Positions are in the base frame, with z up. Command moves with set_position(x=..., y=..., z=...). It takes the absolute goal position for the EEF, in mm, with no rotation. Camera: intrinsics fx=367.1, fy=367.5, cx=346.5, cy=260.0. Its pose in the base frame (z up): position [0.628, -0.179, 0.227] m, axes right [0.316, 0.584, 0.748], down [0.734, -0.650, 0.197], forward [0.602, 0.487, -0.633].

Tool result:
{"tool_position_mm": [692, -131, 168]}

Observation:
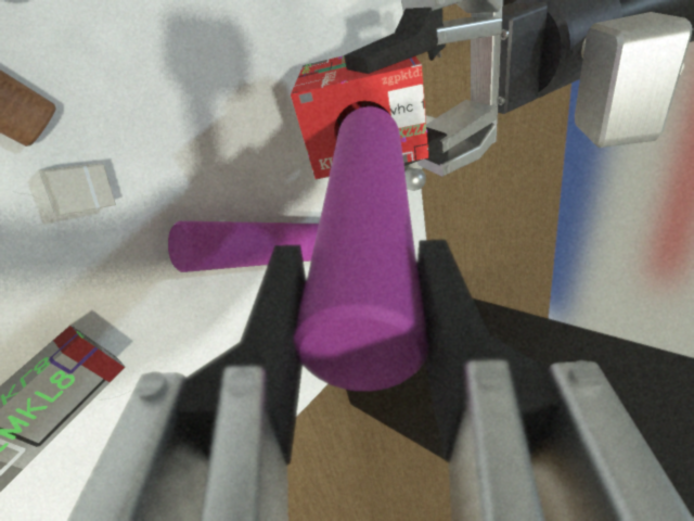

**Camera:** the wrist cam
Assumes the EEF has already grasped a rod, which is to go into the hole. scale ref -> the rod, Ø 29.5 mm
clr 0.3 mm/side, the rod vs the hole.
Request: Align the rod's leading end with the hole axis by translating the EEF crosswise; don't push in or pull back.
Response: set_position(x=691, y=-132, z=166)
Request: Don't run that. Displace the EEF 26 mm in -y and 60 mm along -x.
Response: set_position(x=632, y=-157, z=168)
